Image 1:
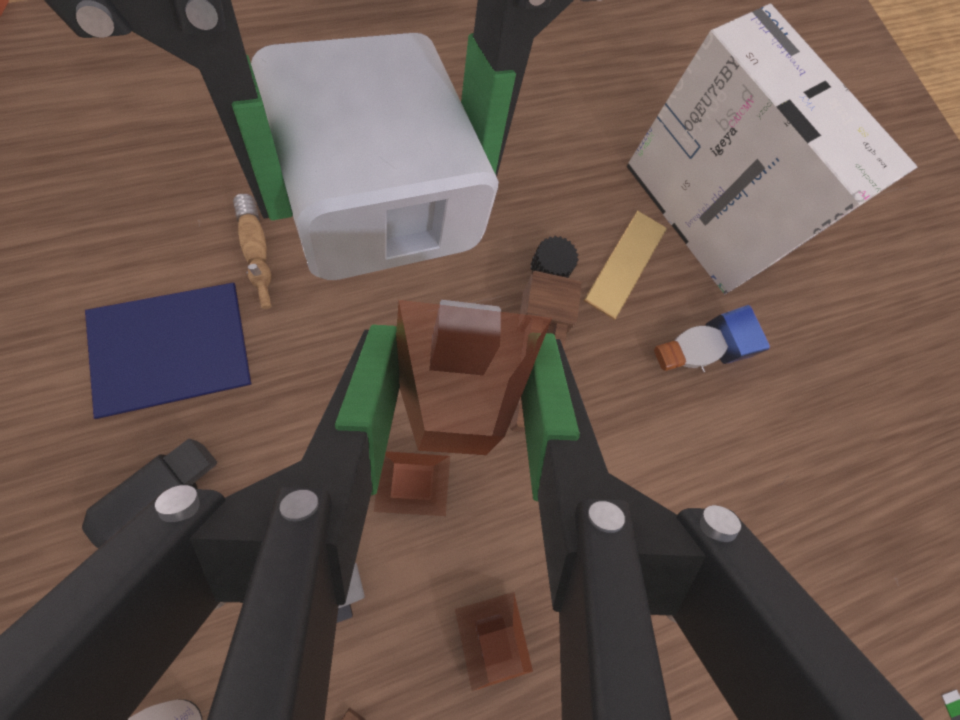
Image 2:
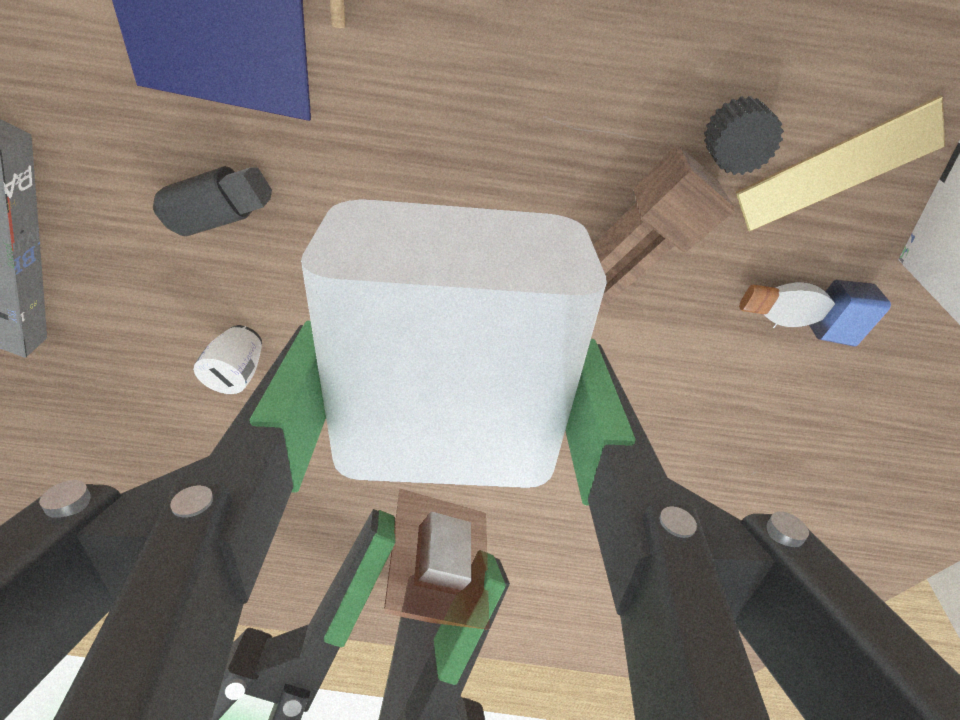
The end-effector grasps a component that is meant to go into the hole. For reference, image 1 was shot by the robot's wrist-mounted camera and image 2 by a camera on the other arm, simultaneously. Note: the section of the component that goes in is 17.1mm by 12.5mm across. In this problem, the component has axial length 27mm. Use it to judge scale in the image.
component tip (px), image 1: (464, 320)
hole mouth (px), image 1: (415, 230)
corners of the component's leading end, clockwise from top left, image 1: (441, 299), (498, 306), (483, 338), (433, 333)
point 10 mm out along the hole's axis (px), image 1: (427, 263)
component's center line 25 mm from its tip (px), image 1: (458, 432)
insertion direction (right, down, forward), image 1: [-0.36, -0.88, 0.31]
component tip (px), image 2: (451, 543)
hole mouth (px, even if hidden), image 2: (457, 437)
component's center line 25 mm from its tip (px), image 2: (414, 584)
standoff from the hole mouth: 31.8 mm
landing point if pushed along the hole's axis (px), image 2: (457, 468)
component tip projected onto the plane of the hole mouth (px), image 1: (418, 206)

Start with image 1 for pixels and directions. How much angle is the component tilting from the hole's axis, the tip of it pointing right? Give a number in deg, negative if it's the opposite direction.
22

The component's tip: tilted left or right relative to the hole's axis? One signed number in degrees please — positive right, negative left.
22

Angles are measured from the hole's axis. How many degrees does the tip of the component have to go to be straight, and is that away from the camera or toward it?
6°, toward the camera

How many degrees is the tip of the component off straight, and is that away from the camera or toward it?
6°, away from the camera

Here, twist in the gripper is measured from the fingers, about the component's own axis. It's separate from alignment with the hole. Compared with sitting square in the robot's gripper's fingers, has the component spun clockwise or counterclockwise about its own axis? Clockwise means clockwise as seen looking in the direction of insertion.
clockwise

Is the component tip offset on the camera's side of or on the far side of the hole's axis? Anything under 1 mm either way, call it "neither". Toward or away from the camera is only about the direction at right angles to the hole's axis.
camera's side

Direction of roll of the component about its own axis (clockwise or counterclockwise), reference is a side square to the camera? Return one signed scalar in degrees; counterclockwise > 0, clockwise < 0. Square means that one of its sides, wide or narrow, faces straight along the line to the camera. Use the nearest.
-8
